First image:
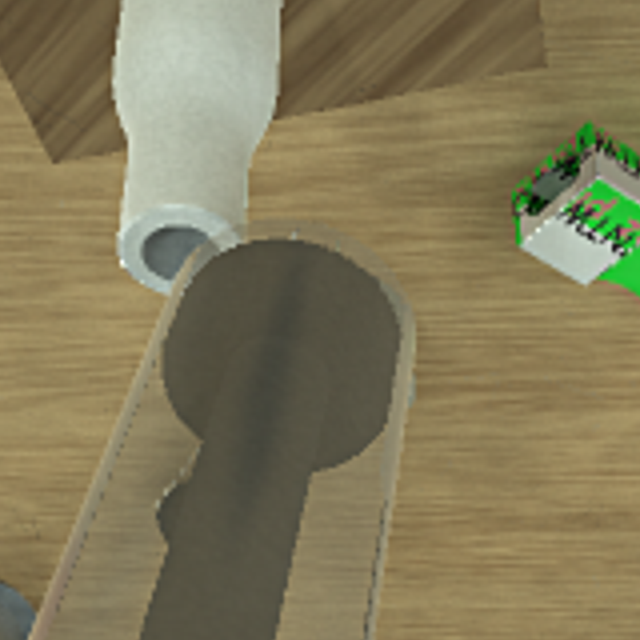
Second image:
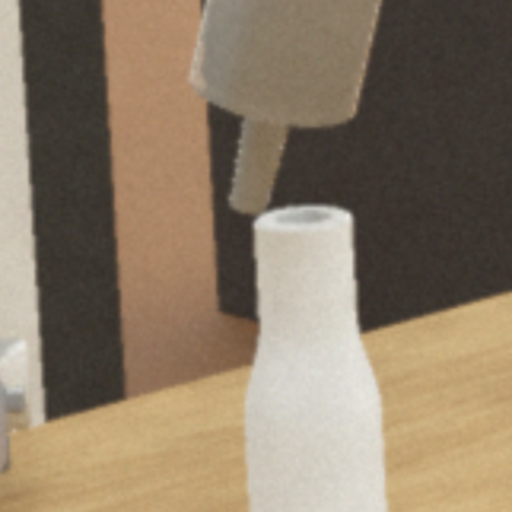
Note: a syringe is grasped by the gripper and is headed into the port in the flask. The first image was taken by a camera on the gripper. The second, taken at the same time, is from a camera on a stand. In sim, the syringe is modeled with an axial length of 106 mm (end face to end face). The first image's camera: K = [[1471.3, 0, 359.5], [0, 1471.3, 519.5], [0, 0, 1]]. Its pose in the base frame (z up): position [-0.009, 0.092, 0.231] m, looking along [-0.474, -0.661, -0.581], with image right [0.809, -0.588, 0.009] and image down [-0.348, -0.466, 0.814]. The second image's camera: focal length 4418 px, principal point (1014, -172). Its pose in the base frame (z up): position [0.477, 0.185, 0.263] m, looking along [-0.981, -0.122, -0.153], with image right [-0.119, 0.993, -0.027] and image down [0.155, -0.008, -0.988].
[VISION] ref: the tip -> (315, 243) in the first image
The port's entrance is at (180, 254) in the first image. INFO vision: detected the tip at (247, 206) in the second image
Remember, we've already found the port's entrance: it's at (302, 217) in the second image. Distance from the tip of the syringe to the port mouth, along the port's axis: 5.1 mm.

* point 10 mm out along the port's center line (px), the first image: (174, 328)
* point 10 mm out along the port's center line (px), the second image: (298, 144)
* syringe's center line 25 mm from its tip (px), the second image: (287, 29)
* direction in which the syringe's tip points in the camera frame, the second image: [-0.25, 0.94, 0.24]
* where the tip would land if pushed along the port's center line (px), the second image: (249, 244)
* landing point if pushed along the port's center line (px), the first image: (315, 206)

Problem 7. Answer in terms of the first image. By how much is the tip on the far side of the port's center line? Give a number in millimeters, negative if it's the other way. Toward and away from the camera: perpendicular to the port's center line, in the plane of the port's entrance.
-8

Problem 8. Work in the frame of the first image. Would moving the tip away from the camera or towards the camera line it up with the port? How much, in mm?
away, 8 mm

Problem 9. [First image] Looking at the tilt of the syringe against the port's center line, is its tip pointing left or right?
right

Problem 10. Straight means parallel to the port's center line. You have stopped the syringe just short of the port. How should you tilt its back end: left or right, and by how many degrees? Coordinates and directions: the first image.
Right, 8°

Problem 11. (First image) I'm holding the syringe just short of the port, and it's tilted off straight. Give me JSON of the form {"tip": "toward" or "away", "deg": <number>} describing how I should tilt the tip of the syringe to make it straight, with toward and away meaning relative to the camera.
{"tip": "toward", "deg": 15}
